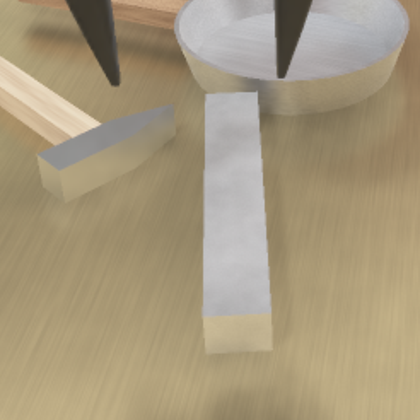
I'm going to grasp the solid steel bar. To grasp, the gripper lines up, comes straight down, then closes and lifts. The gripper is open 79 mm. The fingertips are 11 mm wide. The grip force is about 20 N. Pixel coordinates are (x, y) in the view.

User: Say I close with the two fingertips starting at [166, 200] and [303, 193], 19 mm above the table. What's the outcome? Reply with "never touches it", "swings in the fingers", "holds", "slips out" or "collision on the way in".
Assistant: holds
